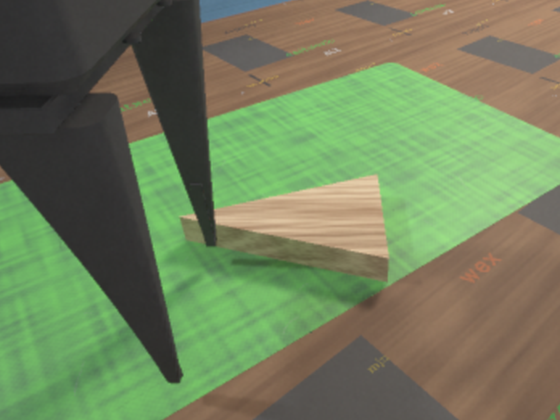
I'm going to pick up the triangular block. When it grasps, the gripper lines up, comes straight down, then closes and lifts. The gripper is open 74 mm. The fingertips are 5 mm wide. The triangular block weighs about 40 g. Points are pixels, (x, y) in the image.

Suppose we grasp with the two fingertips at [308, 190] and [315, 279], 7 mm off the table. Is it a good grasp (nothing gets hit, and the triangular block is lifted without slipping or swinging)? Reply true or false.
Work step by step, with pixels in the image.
Way in: clear.
The fingers overlap it by 10 mm from their tips.
Width at the pads: 47 mm
Once gripped, the pads press on it about 20° from head-on.
Weight: about 40 g
Center of mass: [315, 225], 3 mm horizontally from the middle of where it's gripped
The pads can hold that.
Answer: true
